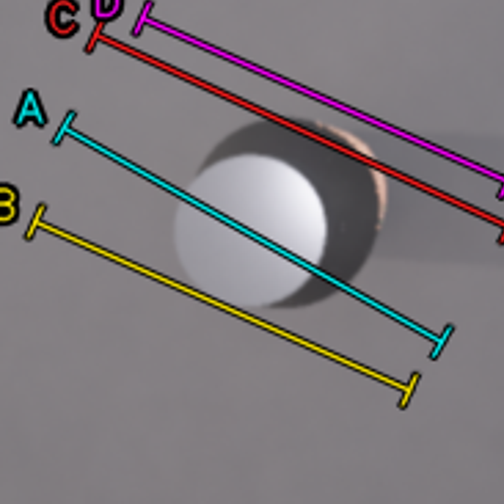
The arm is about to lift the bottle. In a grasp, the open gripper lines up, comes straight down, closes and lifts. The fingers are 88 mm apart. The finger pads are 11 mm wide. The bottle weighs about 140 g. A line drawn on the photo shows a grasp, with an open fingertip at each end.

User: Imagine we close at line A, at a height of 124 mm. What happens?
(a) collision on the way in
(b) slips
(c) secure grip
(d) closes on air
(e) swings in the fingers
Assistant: c
